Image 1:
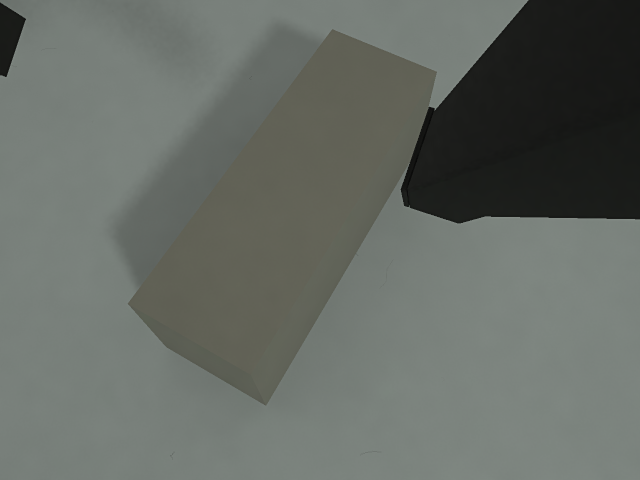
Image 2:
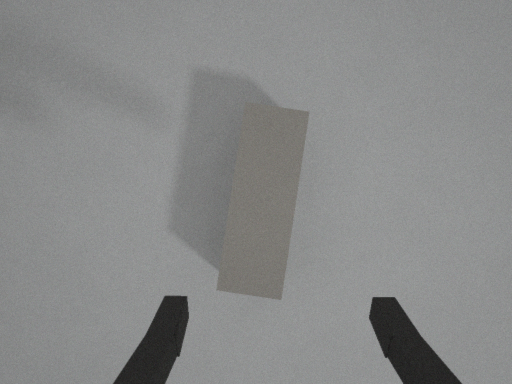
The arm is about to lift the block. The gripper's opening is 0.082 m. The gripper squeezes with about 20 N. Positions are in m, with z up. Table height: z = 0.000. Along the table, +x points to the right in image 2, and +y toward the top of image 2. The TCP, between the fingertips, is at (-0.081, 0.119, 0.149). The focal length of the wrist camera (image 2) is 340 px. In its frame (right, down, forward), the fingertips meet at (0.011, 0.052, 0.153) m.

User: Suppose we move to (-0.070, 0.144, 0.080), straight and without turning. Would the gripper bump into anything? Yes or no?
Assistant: No

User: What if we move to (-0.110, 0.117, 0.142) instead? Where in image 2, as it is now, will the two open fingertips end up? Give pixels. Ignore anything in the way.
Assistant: (129, 305) and (303, 306)

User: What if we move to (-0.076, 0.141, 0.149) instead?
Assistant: (200, 258) and (381, 259)

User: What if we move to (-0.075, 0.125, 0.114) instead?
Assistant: (211, 275) and (359, 276)

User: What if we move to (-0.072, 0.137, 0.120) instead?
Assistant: (215, 256) and (367, 257)

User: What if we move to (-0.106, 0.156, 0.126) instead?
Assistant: (148, 219) and (306, 220)

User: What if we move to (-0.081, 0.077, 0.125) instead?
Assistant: (197, 372) and (354, 373)

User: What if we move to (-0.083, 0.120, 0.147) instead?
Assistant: (184, 301) and (363, 302)

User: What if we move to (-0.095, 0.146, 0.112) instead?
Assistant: (176, 237) and (322, 238)
